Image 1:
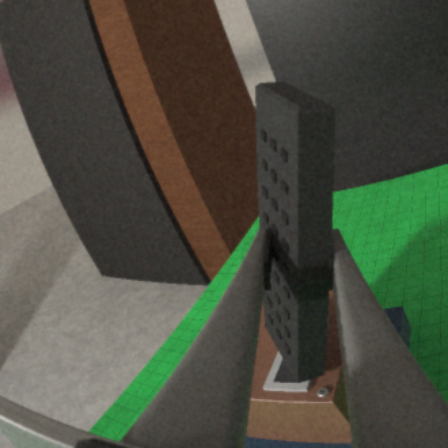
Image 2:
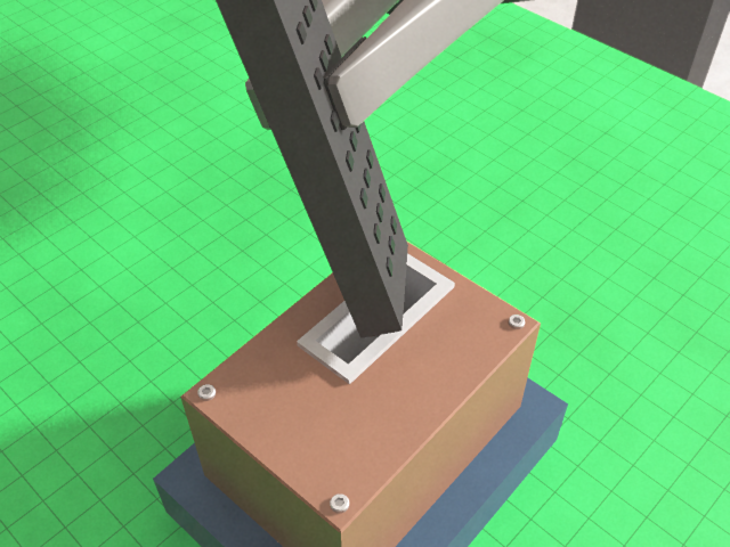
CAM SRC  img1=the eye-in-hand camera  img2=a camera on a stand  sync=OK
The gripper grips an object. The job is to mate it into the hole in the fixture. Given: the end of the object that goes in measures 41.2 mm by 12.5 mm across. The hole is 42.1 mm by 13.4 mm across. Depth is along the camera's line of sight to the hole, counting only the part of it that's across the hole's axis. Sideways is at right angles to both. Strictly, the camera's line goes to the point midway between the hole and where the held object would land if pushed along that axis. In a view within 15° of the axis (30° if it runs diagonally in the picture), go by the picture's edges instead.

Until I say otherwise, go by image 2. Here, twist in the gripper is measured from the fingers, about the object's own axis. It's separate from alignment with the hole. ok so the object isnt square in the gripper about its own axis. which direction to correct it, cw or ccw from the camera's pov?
cw
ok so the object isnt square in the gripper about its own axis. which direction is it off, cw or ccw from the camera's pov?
ccw
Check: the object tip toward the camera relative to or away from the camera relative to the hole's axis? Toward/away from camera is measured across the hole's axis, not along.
away
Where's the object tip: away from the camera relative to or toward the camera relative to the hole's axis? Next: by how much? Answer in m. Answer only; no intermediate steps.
0.004 m away
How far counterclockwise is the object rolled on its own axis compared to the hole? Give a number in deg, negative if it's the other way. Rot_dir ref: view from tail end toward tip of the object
38.3
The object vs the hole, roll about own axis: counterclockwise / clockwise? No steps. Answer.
counterclockwise
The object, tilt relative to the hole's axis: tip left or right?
right
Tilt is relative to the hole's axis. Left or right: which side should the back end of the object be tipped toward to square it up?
Right
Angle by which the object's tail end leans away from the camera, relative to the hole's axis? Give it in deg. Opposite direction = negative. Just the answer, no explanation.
10.5
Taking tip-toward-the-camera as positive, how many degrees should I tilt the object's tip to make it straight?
-10.5 degrees
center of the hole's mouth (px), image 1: (298, 350)
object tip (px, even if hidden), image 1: (292, 351)
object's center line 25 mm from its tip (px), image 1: (292, 319)
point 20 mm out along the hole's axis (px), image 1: (282, 326)
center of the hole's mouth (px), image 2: (378, 311)
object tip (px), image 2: (387, 292)
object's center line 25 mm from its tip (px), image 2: (362, 228)
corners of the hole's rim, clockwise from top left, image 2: (315, 340), (404, 263), (437, 283), (348, 364)
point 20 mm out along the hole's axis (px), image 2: (378, 267)
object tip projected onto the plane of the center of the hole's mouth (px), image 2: (386, 302)
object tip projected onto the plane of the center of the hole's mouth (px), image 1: (296, 357)
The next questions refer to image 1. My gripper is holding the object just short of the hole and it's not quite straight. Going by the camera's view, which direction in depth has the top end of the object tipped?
Toward the camera
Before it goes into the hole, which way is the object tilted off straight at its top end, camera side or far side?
Camera side
